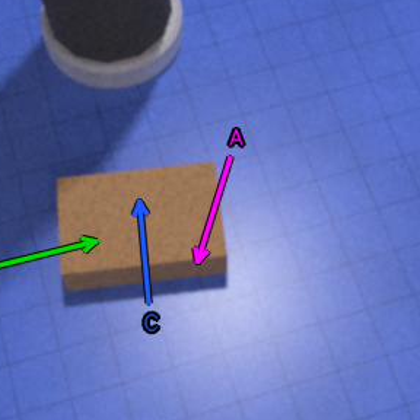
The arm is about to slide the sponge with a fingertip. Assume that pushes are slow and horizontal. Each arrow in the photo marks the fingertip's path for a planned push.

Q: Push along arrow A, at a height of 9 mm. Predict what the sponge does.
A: It slides, and turns clockwise by about 40° (seen from above).
